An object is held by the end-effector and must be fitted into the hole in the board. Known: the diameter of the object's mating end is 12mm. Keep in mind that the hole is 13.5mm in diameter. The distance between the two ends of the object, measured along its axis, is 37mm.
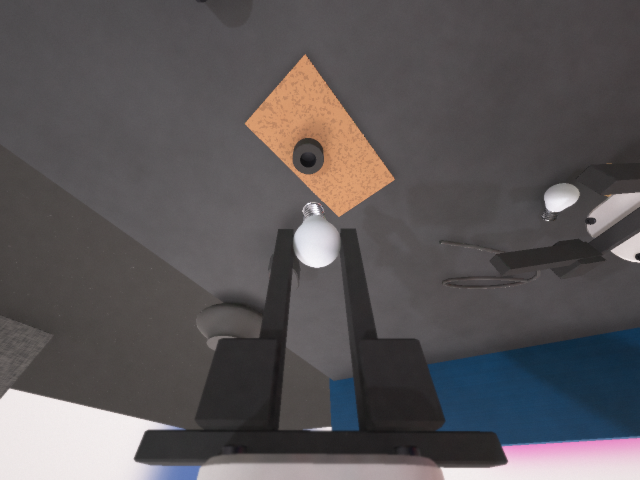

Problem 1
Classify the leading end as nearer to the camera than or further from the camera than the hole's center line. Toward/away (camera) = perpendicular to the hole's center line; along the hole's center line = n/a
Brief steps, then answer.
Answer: Leading end at (313, 209), hole at (308, 159)
Gap along the axis ≈ 81.2 mm
Pushed straight in, it lands at (313, 151)
Its miss has a component of 8.3 px nearer to the camera
Scale that way ≈ 1.2 px/mm
Offset = 8.3 / 1.2 = 6.9 mm
So: Nearer
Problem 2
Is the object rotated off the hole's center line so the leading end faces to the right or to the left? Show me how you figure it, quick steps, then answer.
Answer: Leading end at (313, 209)
30 mm back along its center line: (317, 249)
If it were straight, that would be at (312, 247)
The difference has a component of 4.8 px to the right
At about 2.14 px/mm, that's 4.8 / 2.14 = 2.2 mm
Its back end leans asin(2.2 / 30) = 4° that way, so its leading end points to the left
So: Left
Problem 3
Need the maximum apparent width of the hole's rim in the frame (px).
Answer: 16
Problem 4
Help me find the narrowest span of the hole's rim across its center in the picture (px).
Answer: 16
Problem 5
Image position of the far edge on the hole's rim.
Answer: (308, 167)
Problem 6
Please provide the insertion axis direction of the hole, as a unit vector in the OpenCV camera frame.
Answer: [0.01, -0.68, 0.74]
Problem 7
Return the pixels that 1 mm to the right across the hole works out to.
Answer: 1.2
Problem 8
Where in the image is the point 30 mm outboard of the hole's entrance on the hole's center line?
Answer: (307, 177)
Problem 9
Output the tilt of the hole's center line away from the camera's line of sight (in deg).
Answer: 24
